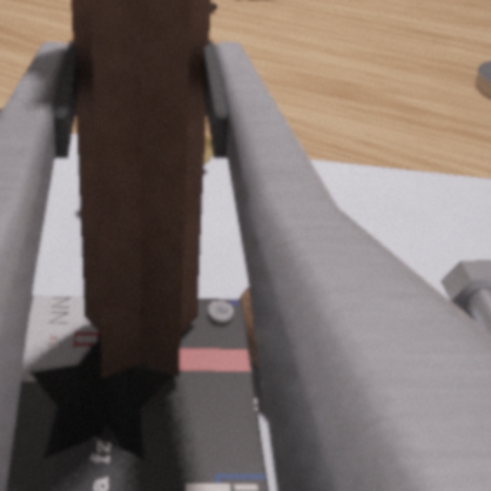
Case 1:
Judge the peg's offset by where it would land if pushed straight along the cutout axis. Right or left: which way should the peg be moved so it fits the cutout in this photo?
left
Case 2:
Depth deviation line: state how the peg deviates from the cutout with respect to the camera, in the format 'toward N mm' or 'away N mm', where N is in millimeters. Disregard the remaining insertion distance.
away 12 mm
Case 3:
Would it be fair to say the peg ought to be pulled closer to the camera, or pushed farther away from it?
pulled
